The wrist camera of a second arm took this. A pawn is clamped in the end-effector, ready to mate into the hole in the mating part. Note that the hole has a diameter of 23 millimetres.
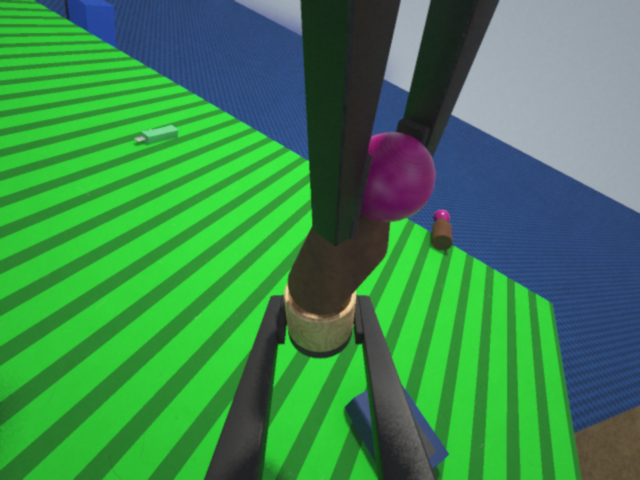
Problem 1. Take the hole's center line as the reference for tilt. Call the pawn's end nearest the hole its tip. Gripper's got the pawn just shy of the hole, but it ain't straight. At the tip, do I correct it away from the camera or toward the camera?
Toward
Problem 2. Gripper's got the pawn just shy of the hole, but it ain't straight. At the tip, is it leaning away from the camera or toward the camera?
Away
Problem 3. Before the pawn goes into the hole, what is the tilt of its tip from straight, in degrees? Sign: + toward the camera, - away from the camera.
-13.6°
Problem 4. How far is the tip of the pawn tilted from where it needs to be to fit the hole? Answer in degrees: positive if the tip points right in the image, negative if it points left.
-17.4°
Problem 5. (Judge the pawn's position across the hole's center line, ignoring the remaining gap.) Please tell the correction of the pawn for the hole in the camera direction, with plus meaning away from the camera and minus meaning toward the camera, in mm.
+4.9 mm
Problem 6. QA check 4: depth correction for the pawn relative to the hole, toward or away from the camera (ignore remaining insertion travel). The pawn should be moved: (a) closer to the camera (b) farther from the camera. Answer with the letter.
b
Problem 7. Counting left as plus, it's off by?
0.9 mm
